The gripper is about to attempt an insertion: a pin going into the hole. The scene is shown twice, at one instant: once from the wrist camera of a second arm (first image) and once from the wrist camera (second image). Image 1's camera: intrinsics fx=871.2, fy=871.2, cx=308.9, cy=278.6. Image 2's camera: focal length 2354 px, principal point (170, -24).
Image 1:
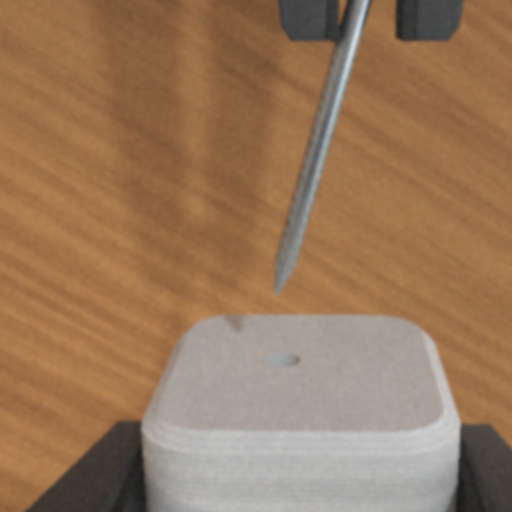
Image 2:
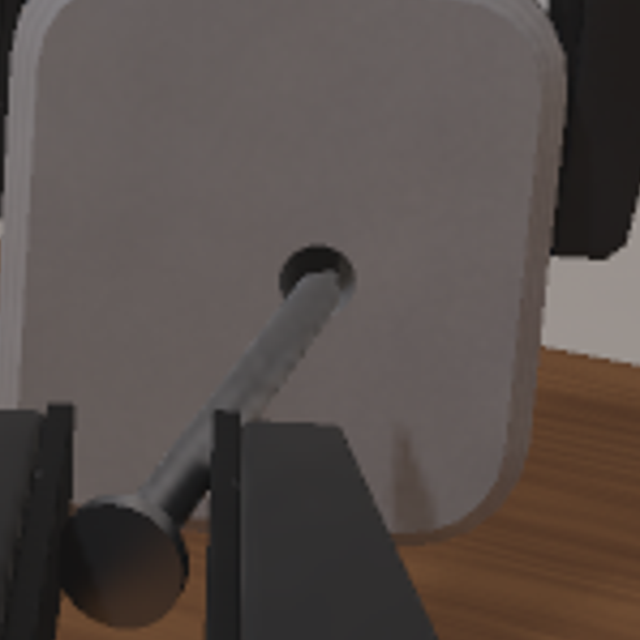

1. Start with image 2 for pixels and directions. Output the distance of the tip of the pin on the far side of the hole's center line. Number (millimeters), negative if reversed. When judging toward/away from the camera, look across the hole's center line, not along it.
-3.6
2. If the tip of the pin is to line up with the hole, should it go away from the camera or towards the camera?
Away
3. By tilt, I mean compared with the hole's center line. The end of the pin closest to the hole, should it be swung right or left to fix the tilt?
It should be swung left.
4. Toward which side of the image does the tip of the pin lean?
Right
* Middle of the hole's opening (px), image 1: (281, 359)
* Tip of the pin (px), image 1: (276, 294)
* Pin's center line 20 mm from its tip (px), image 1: (326, 115)
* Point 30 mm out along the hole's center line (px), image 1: (278, 97)
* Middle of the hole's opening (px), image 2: (317, 281)
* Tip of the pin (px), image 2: (333, 273)
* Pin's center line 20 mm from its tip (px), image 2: (234, 407)
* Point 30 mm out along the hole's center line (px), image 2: (339, 495)
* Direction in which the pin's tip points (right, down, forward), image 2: [0.30, -0.20, 0.93]
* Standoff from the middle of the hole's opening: 9.2 mm
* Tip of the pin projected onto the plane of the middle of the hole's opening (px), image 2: (327, 222)
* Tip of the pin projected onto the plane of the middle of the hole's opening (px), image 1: (277, 372)
